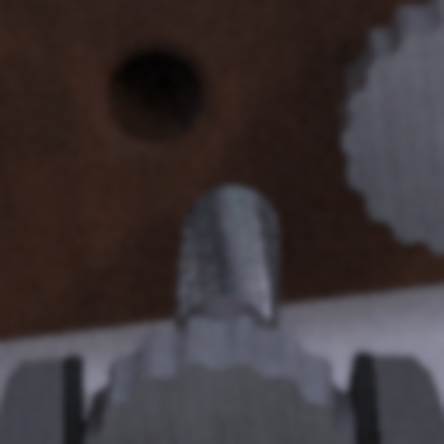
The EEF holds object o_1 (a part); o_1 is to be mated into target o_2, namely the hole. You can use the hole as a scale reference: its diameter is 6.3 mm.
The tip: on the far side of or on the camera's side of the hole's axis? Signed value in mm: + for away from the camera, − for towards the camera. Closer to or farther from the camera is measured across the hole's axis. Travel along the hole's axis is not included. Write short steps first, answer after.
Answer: Tip at (230, 228), hole at (154, 102)
Gap along the axis ≈ 7.1 mm
Pushed straight in, it lands at (231, 187)
Its miss has a component of 80.2 px away from the camera
Scale that way ≈ 14.73 px/mm
Offset = 80.2 / 14.73 = 5.4 mm
Final answer: 5.4
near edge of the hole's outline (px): (157, 54)
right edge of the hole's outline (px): (203, 105)
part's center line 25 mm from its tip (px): (222, 407)
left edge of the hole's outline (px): (105, 99)
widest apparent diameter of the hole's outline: 99 px
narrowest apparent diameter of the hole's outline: 94 px
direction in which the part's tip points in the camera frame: [0.05, -0.50, 0.86]
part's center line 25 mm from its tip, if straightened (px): (227, 407)
